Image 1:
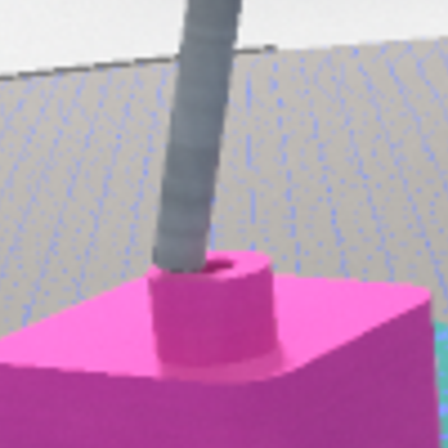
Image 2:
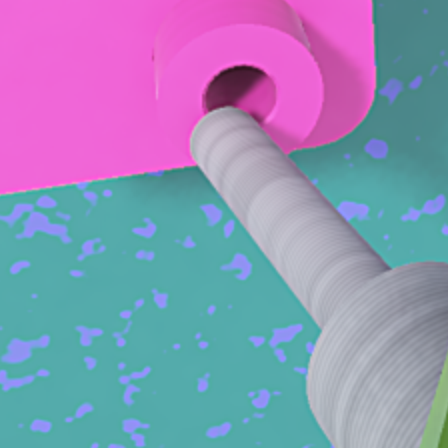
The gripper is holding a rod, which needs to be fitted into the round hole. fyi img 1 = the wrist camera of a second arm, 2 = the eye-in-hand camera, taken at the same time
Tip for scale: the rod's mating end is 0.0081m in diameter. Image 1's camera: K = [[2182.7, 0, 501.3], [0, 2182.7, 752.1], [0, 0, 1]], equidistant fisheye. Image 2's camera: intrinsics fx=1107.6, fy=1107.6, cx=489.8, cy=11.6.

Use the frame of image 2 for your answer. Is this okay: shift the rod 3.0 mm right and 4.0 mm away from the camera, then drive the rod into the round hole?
No. That move goes the wrong way. Swing the rod's back end 14.0 degrees left and 2.1 degrees away from the camera, pivoting on its tip. Shift the rod 3.0 mm right and 4.0 mm toward the camera. Then guide it straight in.

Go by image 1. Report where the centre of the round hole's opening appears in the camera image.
[208, 266]

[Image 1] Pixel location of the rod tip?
[177, 265]

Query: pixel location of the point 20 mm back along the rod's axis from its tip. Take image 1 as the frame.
[194, 140]

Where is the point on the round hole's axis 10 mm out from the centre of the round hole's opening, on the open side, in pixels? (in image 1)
[202, 202]

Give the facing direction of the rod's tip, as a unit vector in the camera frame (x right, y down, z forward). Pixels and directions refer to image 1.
[-0.18, 0.84, 0.50]

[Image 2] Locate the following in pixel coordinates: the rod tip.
[222, 138]

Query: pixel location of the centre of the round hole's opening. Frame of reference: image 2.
[241, 99]

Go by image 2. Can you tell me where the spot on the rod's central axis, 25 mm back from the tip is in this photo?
[303, 235]

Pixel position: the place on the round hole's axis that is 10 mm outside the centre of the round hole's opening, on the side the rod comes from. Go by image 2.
[251, 140]

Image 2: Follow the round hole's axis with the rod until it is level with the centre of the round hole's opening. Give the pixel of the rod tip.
[222, 134]

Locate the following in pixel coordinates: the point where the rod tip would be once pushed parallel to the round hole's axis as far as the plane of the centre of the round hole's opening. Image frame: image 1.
[178, 272]

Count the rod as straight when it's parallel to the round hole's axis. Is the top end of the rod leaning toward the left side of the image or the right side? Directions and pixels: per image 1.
Right side
